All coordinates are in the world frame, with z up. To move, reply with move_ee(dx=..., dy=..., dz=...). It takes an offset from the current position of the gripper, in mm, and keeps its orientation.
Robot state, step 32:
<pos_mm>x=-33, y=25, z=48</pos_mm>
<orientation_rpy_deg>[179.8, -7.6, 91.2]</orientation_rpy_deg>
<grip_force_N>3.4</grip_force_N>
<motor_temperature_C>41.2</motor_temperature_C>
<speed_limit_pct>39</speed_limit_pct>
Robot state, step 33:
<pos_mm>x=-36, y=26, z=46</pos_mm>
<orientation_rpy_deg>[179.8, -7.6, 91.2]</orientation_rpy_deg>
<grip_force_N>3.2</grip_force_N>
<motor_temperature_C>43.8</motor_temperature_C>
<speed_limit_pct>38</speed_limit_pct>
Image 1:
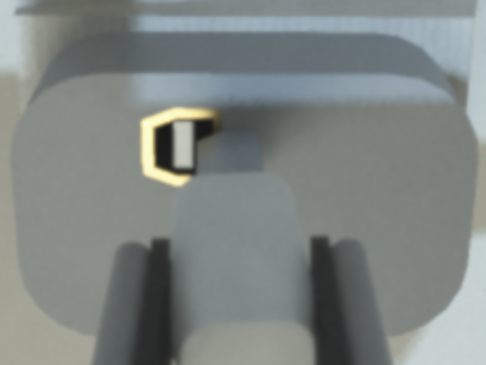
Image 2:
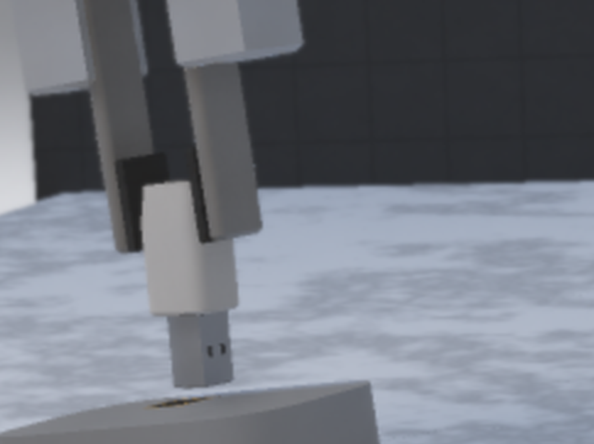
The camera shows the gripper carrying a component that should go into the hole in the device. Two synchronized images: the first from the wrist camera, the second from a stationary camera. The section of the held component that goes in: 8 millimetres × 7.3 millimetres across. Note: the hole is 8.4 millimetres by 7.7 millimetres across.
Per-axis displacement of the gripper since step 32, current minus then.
x=-3, y=1, z=-2
